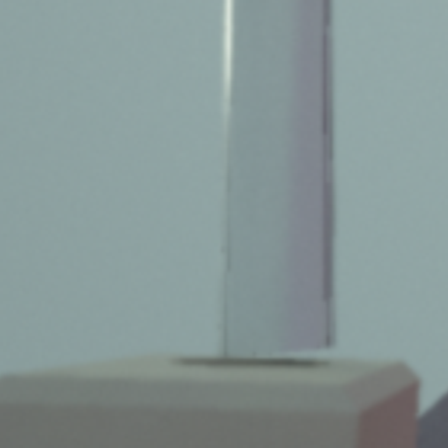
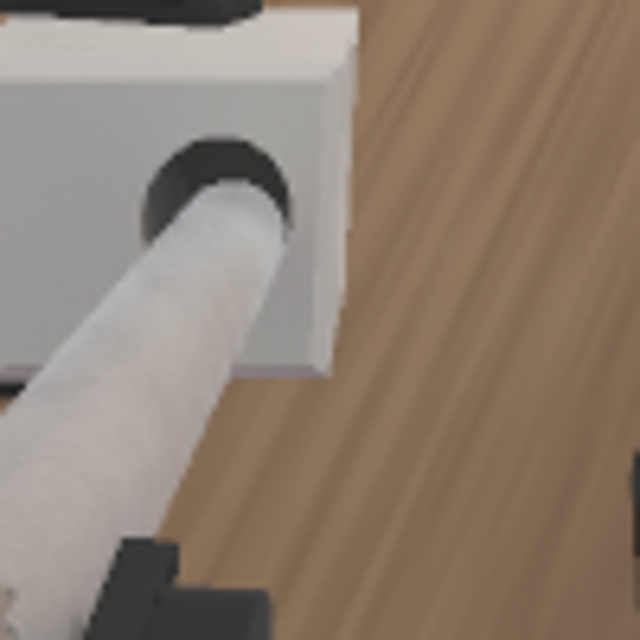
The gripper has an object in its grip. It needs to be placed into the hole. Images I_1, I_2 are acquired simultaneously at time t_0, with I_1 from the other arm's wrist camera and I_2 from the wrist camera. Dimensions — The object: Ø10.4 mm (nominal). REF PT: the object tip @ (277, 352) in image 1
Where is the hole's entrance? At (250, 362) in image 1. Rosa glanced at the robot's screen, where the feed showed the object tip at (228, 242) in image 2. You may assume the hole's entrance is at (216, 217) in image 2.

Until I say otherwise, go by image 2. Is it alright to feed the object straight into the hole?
No. Tilt the object's back end 7° toward the bottom of the picture, pivoting on its tip. Move the object 1.3 mm to the left and 2.0 mm toward the top of the picture. Then slide it straight in.
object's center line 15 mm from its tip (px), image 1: (278, 180)
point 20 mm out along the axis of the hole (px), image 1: (277, 131)
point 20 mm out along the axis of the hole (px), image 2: (192, 274)
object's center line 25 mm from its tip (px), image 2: (204, 280)
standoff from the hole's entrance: 0.8 mm
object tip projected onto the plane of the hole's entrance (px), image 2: (229, 240)
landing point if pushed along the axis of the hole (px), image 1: (276, 361)
